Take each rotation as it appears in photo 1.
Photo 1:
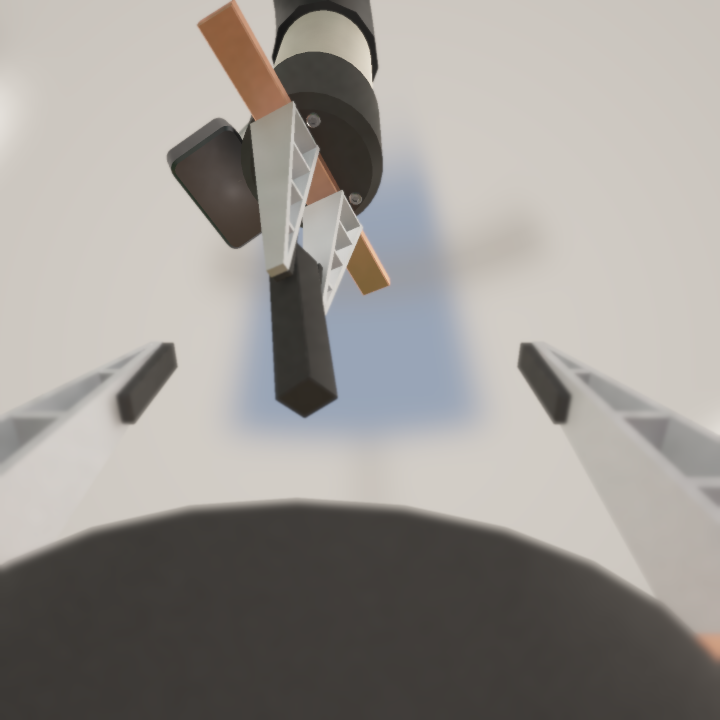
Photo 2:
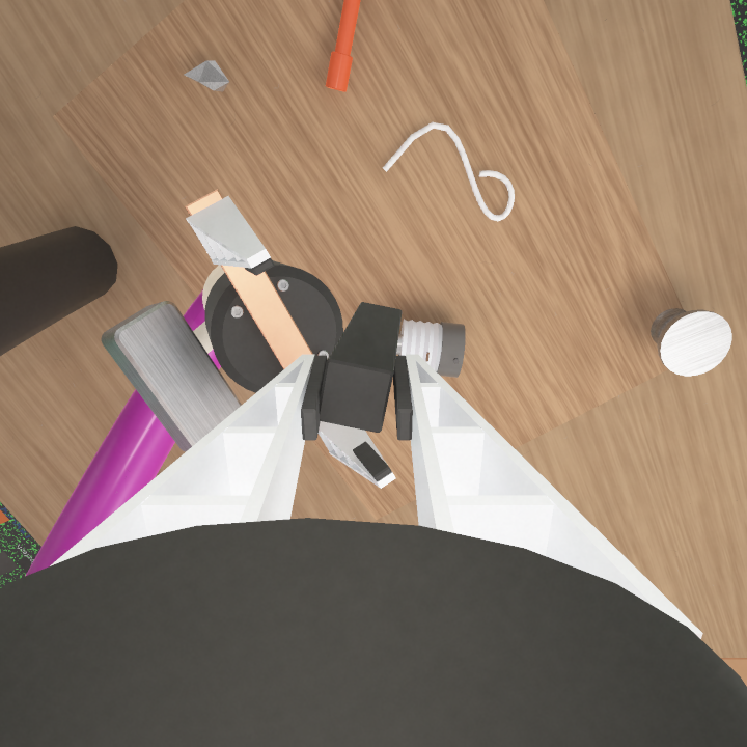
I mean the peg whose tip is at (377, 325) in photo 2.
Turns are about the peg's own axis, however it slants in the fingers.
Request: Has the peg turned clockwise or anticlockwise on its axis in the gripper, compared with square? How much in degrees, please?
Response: Anticlockwise, 11 degrees
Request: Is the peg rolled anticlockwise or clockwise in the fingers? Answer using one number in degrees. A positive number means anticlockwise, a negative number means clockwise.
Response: 11
